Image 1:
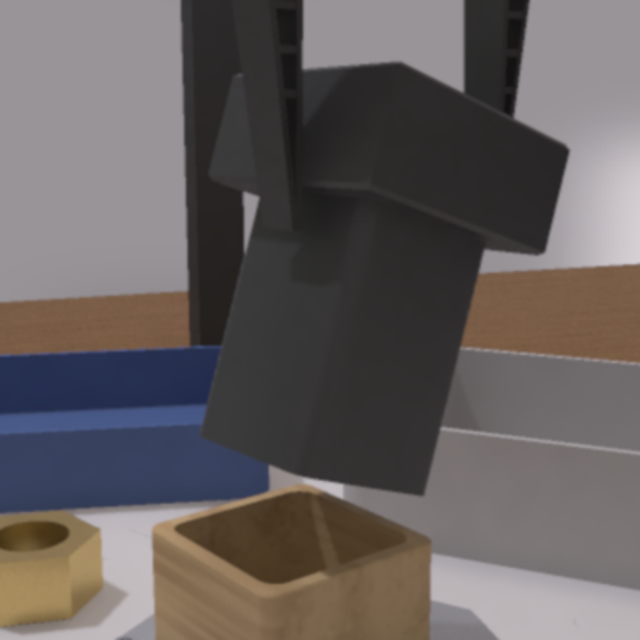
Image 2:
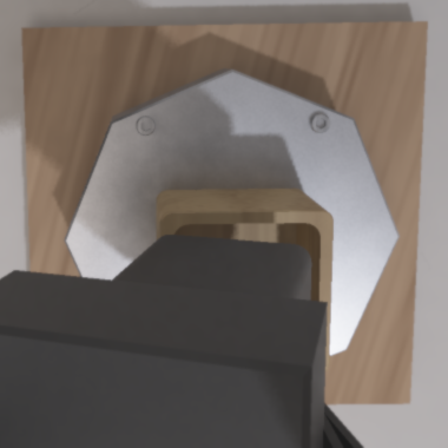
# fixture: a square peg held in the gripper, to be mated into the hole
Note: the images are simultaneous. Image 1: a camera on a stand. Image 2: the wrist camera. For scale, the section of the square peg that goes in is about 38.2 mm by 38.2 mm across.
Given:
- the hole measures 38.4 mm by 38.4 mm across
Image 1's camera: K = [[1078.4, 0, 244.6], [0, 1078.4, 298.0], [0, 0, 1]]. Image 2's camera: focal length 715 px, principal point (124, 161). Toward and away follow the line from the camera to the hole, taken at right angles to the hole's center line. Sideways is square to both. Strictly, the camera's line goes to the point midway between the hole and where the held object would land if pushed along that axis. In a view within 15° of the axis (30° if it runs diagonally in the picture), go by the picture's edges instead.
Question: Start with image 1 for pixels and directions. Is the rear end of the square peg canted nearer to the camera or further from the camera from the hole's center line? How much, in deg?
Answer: further, 13°
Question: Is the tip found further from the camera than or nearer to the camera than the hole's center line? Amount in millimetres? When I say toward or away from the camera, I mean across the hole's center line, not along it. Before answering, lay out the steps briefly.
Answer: Image 1: tip at (310, 465), hole at (288, 532)
Image 2: tip at (229, 314), hole at (246, 294)
Let g be the gap along the axis, d the offset away from image 1's camera, and s the offset to the right in image 1
s ≈ 4.7 mm
In image 1 it looks 14.3 mm out along the axis: 0.92 g + 0.39 d = 14.3
In image 2 it looks -5.7 mm across the axis (right is positive): -0.89 d - 0.45 s = -5.7
Solving: g = 13.8 mm, d = 4.0 mm
Final answer: further, 4.0 mm
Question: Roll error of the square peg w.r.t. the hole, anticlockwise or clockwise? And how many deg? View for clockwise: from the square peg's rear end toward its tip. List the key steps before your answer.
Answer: Across its tip, its midline runs from (242, 454) to (371, 475)
Matched to the hole, that would run from (242, 454) to (371, 475)
So it's rolled about 0°
Final answer: 0°
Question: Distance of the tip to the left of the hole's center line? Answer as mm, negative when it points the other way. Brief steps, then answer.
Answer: Tip at (310, 465), hole at (288, 532)
Gap along the axis ≈ 13.9 mm
Pushed straight in, it lands at (310, 525)
Its miss has a component of 21.7 px to the right
Scale that way ≈ 4.58 px/mm
Offset = 21.7 / 4.58 = 4.7 mm
Final answer: -4.7
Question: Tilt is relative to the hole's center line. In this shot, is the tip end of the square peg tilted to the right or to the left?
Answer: It's tilted to the left.
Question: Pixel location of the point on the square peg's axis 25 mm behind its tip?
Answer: (337, 353)
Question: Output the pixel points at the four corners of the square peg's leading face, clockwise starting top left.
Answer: (191, 433), (318, 455), (432, 498), (299, 477)
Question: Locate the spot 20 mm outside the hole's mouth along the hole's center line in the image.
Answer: (287, 444)
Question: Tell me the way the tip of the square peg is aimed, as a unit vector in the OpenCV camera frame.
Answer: [-0.24, 0.97, -0.03]
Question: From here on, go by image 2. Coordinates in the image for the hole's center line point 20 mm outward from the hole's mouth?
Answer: (259, 323)
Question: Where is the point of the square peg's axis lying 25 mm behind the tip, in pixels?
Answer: (205, 357)
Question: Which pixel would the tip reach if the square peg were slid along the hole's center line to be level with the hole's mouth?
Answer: (222, 295)
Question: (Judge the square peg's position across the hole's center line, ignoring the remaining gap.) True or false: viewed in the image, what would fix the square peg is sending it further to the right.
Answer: True
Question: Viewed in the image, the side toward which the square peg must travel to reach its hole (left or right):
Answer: Right
